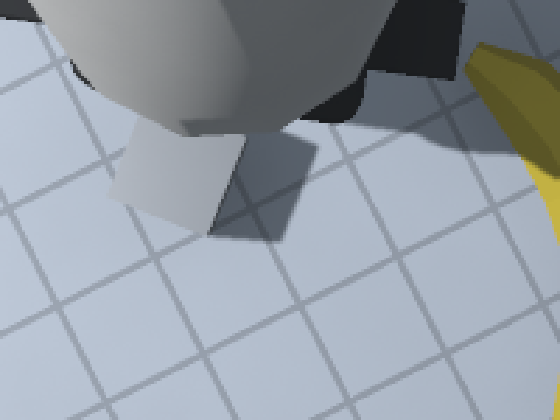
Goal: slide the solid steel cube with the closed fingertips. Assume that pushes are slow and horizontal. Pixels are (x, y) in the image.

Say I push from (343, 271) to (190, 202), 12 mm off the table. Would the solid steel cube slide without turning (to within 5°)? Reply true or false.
false
